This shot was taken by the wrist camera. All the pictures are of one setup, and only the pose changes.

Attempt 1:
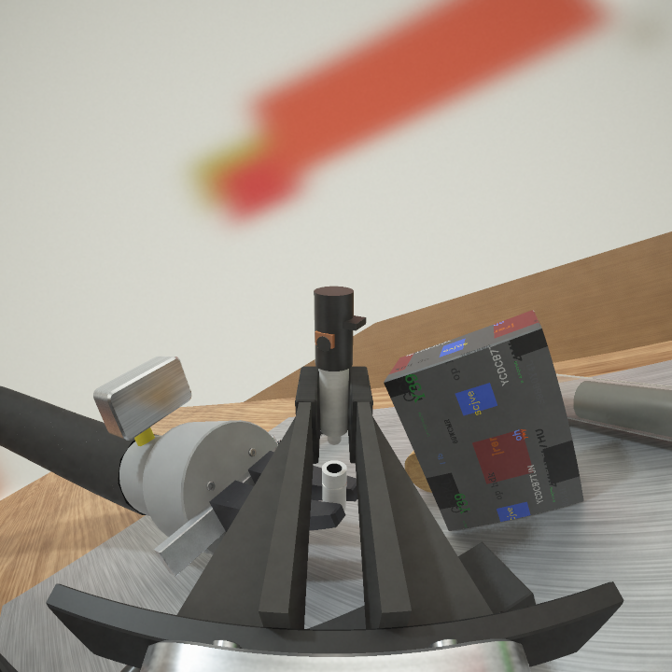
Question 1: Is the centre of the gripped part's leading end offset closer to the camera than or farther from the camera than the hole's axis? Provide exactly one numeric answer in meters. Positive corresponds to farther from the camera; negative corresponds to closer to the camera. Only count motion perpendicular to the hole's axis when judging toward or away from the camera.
0.000
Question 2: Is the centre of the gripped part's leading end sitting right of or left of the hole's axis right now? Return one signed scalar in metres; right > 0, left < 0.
0.000
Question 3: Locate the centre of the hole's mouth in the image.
(334, 468)
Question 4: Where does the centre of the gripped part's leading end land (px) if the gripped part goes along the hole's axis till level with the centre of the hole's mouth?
(334, 468)

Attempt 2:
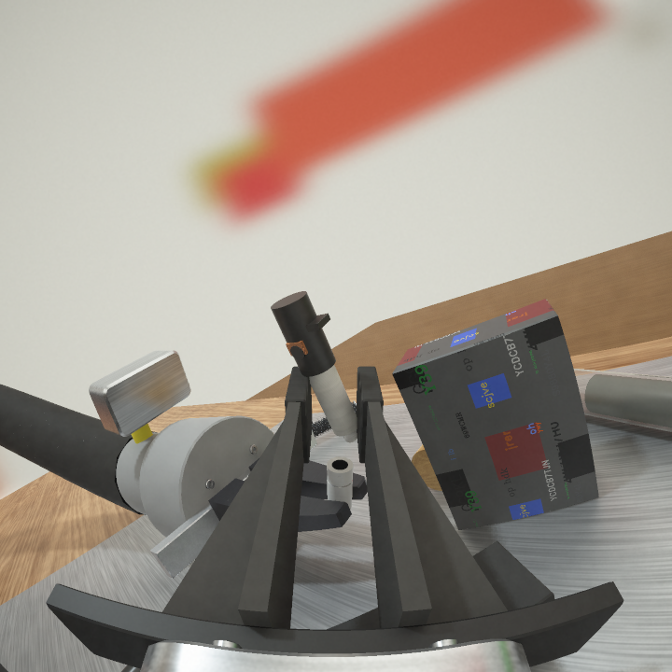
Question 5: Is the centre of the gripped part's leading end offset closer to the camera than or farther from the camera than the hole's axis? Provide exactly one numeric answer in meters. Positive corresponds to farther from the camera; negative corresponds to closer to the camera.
0.006
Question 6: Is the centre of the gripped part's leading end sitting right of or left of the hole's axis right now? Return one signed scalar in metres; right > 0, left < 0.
0.005
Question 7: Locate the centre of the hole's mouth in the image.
(340, 464)
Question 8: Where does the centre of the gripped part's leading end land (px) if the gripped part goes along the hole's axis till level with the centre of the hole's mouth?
(351, 456)

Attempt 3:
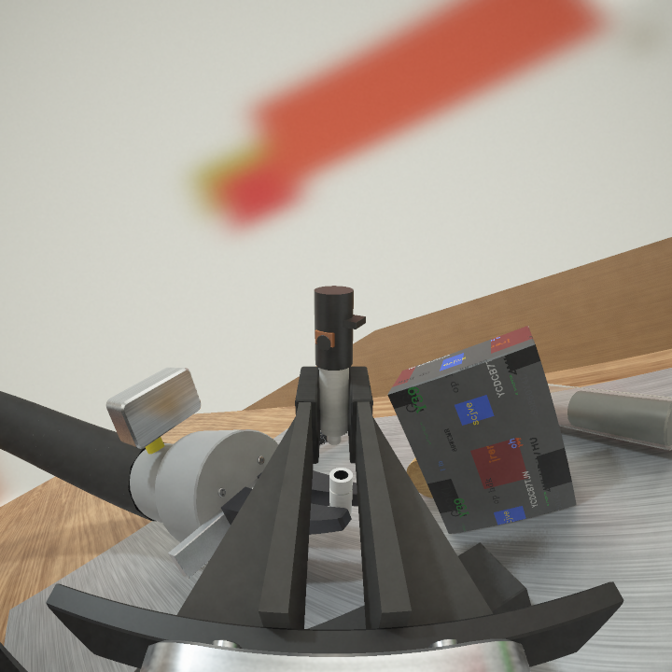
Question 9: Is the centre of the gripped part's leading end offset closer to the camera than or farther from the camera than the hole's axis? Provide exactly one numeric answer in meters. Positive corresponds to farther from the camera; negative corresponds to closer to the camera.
-0.007
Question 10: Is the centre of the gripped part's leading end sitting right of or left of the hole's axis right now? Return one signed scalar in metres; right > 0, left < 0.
-0.003
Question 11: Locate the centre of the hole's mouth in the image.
(341, 474)
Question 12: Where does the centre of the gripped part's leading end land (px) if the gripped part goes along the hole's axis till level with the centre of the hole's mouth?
(334, 485)

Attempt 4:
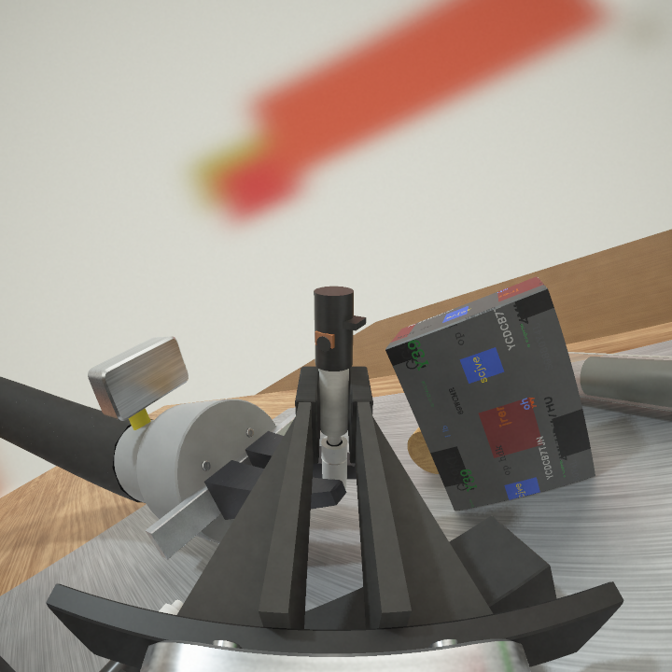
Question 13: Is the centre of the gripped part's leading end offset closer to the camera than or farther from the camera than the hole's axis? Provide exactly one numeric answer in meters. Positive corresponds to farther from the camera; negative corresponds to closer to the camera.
0.000
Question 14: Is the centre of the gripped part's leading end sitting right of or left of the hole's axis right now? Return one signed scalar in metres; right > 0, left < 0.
0.000
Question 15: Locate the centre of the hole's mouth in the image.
(334, 441)
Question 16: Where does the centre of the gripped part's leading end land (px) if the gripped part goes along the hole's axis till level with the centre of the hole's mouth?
(334, 441)

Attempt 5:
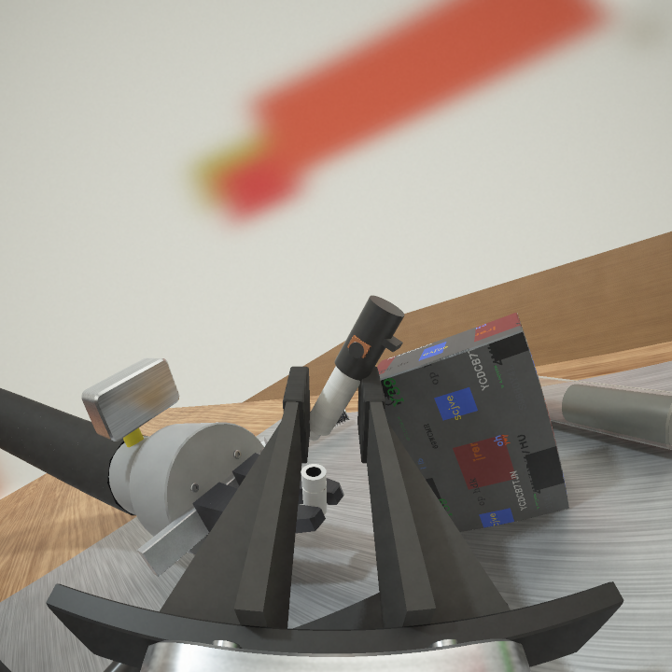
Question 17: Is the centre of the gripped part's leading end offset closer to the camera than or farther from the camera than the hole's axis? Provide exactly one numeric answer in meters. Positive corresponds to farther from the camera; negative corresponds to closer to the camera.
0.002
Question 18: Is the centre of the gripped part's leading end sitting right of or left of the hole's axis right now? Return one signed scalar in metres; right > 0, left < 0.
0.000
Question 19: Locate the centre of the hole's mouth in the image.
(313, 471)
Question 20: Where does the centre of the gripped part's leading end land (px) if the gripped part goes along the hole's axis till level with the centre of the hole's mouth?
(313, 468)

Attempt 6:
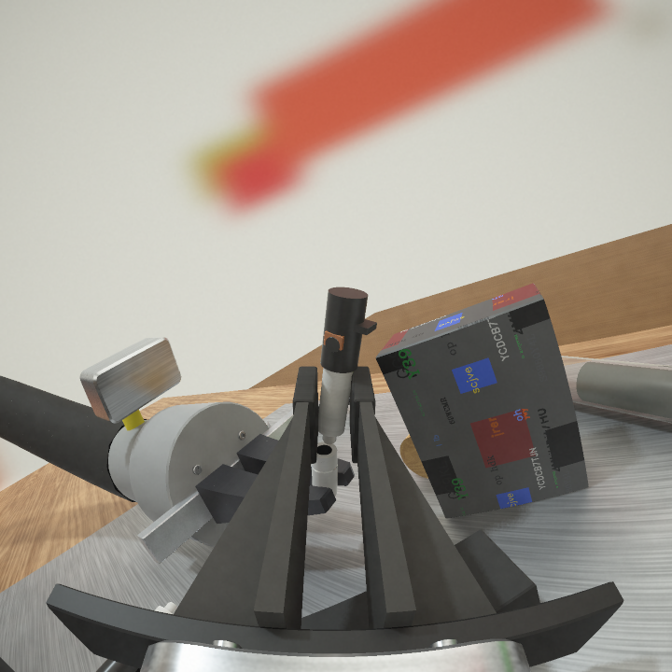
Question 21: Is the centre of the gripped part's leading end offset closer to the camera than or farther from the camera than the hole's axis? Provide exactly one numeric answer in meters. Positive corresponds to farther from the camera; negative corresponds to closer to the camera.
0.003
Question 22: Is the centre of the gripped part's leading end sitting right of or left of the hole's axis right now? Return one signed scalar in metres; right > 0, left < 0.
0.002
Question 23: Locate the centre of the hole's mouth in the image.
(323, 449)
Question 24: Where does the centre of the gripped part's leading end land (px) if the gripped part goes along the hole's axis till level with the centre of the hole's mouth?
(329, 444)

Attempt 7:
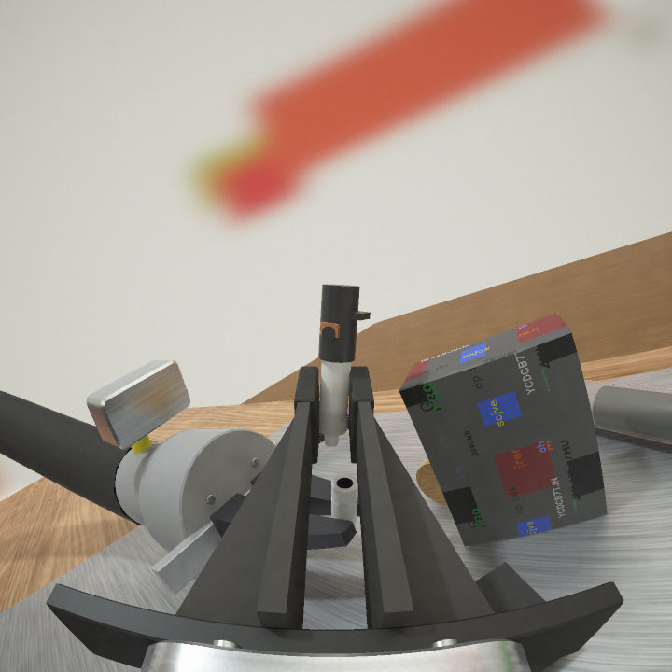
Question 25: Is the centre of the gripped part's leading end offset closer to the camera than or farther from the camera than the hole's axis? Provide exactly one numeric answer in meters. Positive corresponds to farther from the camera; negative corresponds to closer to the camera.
0.009
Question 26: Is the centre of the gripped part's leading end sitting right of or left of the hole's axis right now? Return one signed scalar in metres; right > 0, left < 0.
-0.005
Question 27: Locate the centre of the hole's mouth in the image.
(344, 483)
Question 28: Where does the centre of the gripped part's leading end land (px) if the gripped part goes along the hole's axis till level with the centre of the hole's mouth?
(331, 468)

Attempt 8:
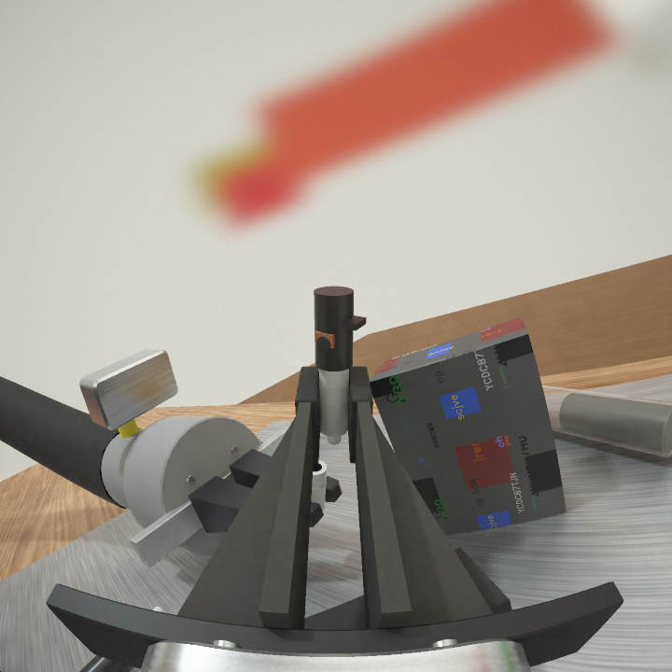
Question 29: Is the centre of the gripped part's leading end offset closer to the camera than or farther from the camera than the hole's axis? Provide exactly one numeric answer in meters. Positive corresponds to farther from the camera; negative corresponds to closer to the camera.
0.000
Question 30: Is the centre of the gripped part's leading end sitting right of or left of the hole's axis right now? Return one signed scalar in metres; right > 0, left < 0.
0.007
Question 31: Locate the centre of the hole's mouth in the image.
(314, 466)
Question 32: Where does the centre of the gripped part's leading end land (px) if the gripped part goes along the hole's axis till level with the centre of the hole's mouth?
(332, 467)
